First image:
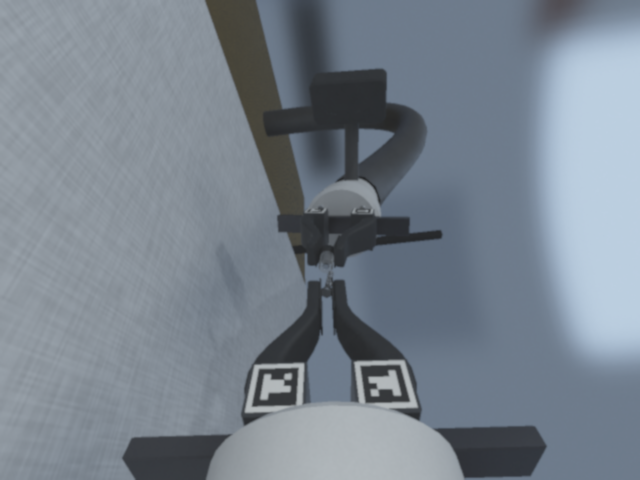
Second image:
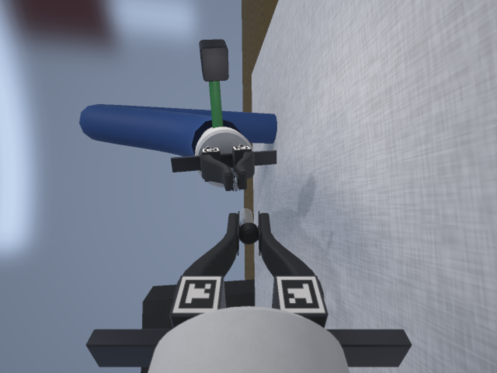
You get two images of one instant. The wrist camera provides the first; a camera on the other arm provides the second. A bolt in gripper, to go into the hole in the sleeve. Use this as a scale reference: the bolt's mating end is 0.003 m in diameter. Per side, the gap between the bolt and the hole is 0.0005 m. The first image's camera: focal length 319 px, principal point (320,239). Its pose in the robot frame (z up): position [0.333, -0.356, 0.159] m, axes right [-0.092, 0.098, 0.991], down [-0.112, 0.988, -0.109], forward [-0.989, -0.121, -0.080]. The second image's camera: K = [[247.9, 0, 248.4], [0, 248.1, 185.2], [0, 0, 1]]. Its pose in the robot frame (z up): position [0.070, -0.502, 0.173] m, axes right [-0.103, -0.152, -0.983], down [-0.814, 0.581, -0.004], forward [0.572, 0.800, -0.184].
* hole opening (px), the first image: (325,266)
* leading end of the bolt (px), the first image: (330,273)
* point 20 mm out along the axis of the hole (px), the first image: (323,281)
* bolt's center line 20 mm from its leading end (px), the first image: (326,291)
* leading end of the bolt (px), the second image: (236,189)
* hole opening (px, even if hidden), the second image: (244,213)
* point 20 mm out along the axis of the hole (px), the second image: (241,196)
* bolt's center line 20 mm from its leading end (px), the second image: (235,176)
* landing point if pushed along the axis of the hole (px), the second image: (238,207)
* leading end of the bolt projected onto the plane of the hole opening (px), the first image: (332,257)

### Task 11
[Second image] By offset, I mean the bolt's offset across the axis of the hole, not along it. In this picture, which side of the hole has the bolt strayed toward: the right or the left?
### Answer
It has strayed toward the left.

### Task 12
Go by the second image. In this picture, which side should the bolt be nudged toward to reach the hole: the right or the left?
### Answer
It should be nudged toward the right.

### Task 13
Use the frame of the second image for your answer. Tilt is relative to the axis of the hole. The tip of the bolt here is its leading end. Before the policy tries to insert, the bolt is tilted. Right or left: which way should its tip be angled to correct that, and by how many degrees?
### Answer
Right, 3 degrees

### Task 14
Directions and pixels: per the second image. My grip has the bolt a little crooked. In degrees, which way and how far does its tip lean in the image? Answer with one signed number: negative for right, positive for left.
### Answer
3°

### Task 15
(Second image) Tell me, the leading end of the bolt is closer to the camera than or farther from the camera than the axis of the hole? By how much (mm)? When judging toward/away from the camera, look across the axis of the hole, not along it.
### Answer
closer, 5.9 mm

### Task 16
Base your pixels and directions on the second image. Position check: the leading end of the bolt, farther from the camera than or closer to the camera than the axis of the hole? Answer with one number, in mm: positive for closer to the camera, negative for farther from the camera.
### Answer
+5.9
